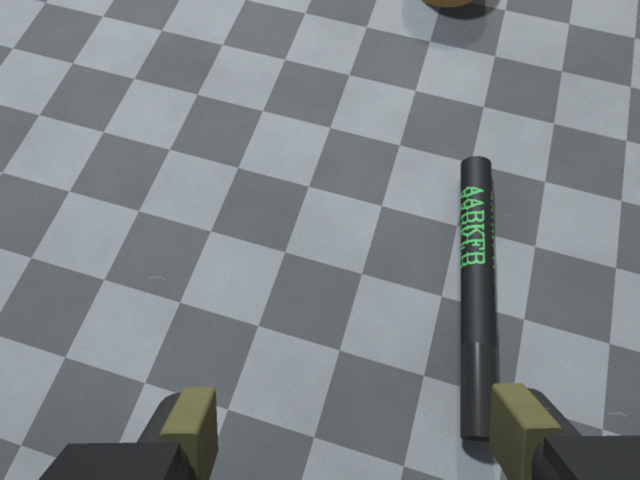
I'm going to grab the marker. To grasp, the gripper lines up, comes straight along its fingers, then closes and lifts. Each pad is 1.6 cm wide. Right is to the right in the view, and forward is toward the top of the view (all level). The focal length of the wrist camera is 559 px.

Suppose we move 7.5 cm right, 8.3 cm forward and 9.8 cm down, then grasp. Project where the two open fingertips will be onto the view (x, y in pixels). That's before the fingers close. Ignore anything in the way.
(417, 270) and (565, 269)

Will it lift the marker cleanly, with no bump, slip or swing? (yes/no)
yes

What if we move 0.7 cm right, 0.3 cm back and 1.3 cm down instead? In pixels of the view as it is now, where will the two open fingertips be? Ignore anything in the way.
(249, 437) and (503, 433)

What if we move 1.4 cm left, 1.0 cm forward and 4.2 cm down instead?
(198, 407) and (410, 404)

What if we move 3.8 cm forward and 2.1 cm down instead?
(236, 308) and (457, 306)

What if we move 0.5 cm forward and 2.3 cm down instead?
(230, 415) and (466, 411)

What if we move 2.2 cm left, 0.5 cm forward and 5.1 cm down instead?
(179, 426) and (385, 423)
